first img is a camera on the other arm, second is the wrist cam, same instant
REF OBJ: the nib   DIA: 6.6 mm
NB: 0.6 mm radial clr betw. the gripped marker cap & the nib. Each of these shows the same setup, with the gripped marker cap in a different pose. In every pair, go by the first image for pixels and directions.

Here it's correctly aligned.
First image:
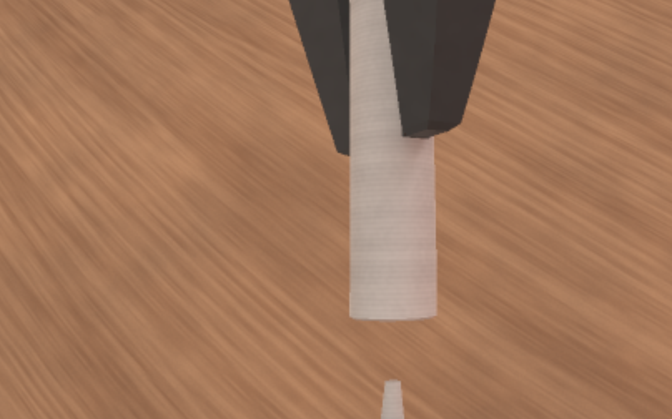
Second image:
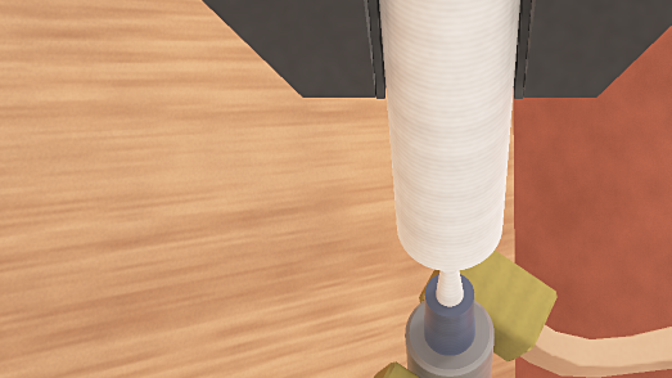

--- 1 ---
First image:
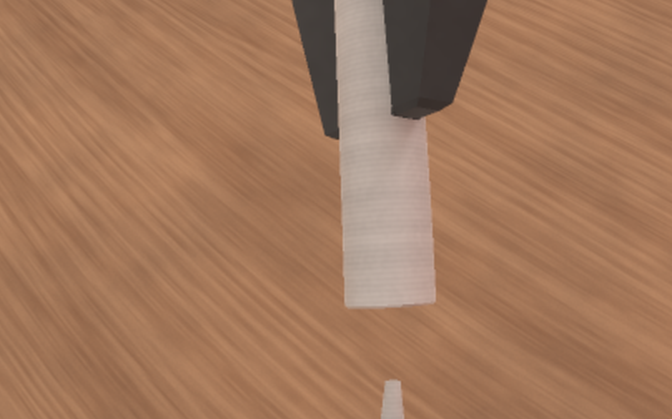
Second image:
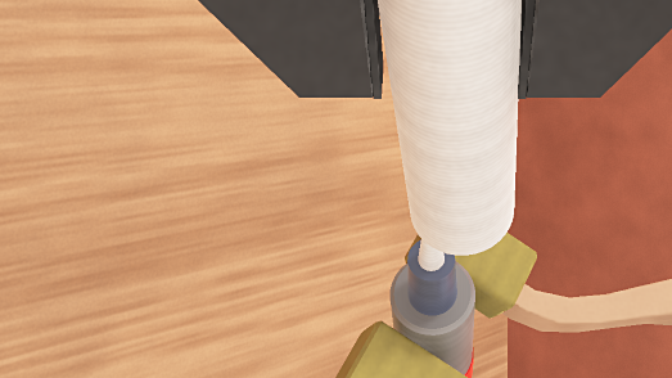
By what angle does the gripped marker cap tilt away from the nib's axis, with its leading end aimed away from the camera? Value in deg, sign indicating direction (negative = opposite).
-1.3
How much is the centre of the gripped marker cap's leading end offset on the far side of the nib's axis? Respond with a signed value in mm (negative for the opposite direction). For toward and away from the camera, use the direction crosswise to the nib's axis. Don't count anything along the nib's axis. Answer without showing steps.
-4
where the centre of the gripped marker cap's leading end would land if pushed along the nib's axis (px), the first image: (390, 387)

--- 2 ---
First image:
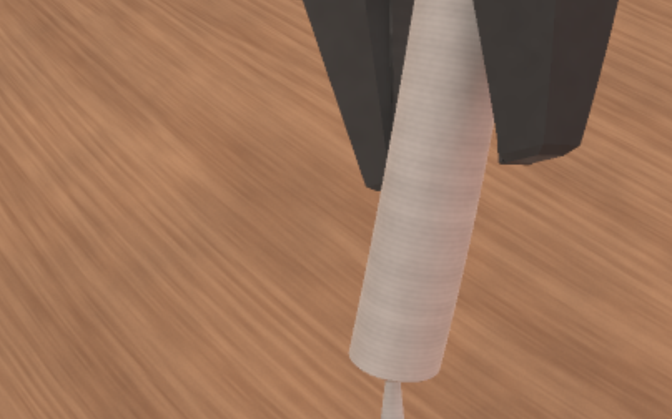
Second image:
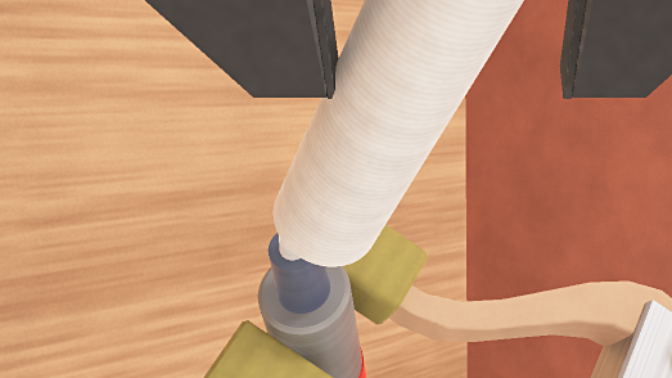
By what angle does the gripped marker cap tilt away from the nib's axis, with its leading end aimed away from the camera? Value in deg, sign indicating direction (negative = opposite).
+18.5
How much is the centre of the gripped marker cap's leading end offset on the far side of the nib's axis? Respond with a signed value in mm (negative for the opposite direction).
-6
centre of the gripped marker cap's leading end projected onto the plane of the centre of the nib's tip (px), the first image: (393, 388)

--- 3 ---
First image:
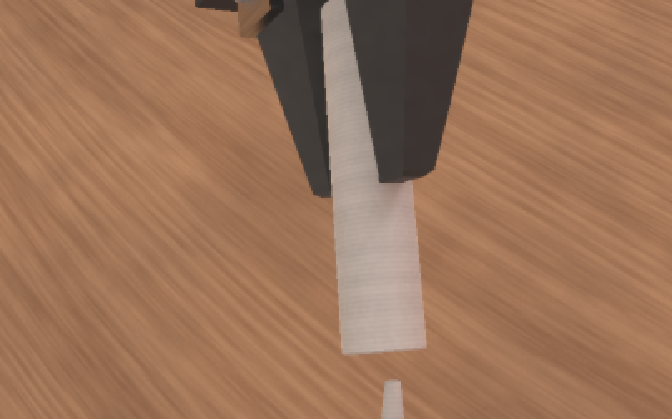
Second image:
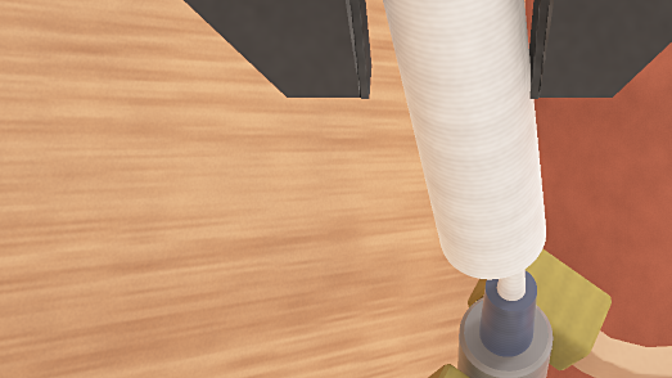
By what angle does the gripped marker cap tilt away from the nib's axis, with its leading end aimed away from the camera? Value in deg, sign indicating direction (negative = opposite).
-7.0
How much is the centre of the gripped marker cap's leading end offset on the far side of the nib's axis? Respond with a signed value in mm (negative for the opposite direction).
+2
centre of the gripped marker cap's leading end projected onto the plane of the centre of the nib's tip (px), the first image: (384, 378)
